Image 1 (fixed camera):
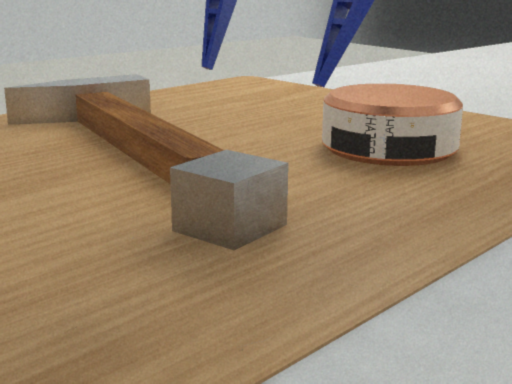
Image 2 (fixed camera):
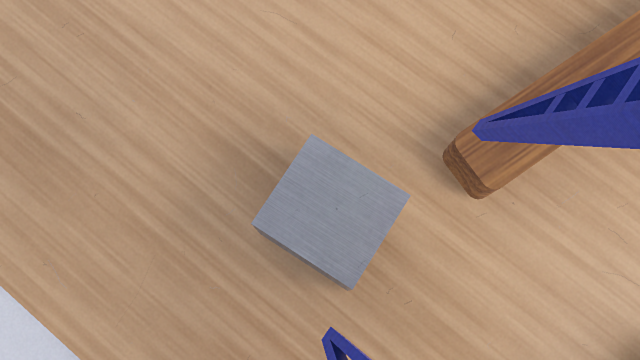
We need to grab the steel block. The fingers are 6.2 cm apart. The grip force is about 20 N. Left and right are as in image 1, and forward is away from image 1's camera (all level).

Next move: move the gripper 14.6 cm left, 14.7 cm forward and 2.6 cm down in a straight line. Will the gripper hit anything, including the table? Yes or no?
No
